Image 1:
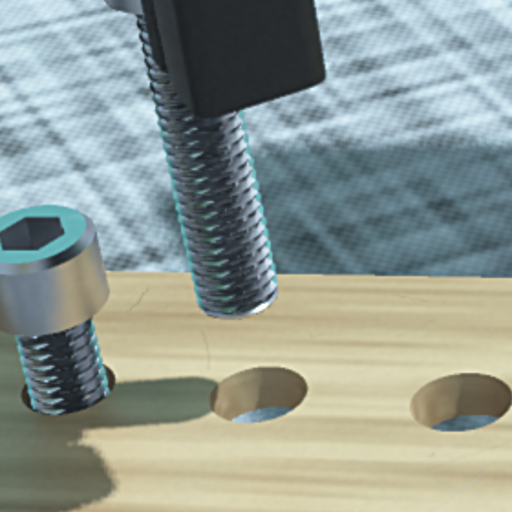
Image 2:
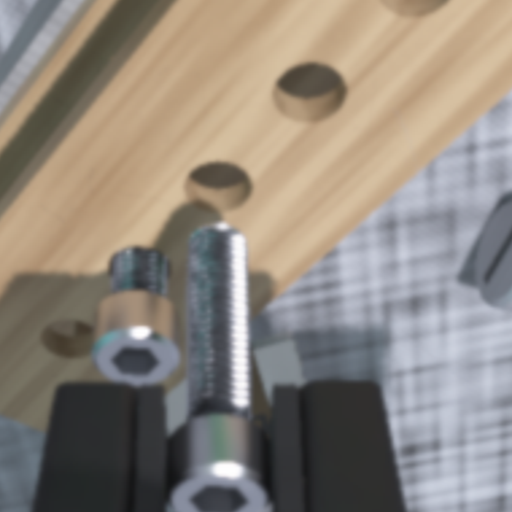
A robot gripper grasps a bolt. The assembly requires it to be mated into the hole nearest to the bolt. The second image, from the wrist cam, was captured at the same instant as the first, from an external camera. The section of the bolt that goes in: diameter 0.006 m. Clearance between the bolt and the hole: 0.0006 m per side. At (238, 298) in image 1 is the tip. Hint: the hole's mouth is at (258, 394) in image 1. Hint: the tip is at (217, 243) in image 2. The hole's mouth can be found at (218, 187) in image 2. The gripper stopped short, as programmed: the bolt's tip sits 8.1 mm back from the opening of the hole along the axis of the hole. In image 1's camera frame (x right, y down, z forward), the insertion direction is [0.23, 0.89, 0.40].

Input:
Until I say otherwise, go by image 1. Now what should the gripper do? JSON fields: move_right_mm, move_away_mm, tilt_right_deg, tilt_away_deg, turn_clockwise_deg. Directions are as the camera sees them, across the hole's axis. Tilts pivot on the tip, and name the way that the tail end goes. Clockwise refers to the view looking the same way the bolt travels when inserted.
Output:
{"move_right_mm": 0.0, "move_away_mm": -0.1, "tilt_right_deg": 0, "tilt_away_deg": 0, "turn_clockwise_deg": 0}
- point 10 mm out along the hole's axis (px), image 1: (233, 276)
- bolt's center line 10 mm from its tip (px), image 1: (213, 177)
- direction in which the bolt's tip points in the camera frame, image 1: [0.23, 0.89, 0.40]
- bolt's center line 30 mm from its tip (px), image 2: (218, 492)
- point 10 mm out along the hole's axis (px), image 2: (218, 257)
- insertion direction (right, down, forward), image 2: [0.00, -0.83, 0.56]
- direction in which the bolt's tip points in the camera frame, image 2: [0.00, -0.83, 0.56]
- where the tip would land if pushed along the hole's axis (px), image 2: (217, 187)
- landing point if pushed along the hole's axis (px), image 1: (258, 393)
